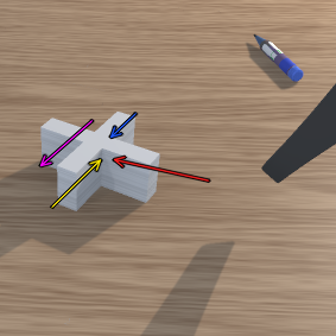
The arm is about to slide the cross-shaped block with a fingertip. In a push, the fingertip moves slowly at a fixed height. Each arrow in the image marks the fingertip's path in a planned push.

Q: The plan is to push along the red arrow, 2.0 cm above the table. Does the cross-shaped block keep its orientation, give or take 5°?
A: Yes
